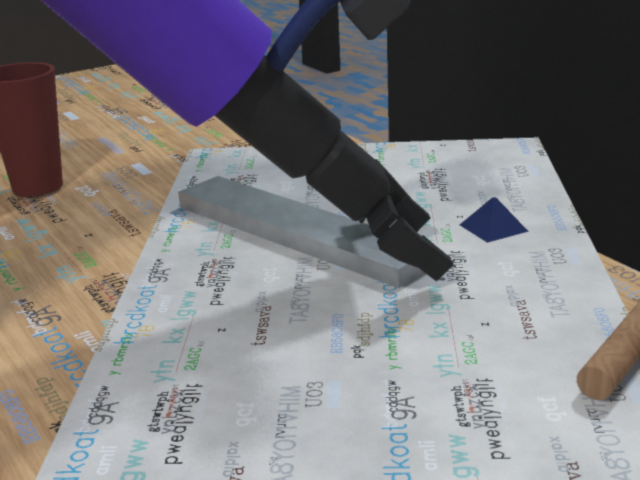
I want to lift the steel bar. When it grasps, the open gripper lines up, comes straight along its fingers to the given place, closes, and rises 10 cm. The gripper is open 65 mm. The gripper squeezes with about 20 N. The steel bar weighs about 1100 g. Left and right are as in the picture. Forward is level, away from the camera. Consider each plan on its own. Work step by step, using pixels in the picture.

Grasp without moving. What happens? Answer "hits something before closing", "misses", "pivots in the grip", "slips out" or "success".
Open fingertips: [423, 226] and [442, 266]
Their height above the table: 13 mm
Way in: clear.
The fingers overlap it by 10 mm from their tips.
They meet a corner or a slope.
That's too steep for friction to hold.
Answer: slips out

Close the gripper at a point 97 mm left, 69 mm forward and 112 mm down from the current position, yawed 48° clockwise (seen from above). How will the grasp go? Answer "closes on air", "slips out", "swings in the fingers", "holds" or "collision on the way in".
Open fingertips: [274, 355] and [329, 322]
Their height above the table: -99 mm
Way in: a finger hits the table at [232, 182].
Answer: collision on the way in
